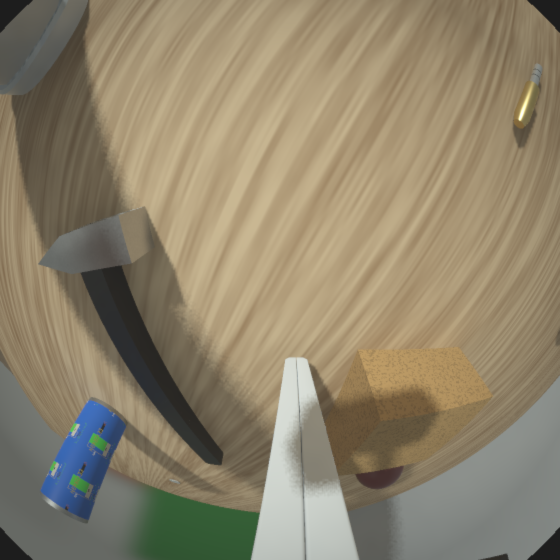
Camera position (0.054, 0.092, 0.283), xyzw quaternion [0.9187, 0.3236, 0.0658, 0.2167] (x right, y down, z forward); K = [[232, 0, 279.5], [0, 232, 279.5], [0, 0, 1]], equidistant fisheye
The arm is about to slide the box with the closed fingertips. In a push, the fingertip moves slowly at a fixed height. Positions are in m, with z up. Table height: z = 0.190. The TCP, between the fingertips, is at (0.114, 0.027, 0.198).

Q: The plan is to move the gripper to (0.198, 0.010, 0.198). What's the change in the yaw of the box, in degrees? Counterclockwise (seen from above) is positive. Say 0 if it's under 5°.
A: 22

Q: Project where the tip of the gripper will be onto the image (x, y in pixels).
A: (365, 416)

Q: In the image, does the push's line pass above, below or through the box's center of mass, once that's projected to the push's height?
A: Below it

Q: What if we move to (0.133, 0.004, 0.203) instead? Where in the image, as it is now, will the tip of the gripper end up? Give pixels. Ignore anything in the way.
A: (294, 399)

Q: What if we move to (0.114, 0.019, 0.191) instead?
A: (285, 358)
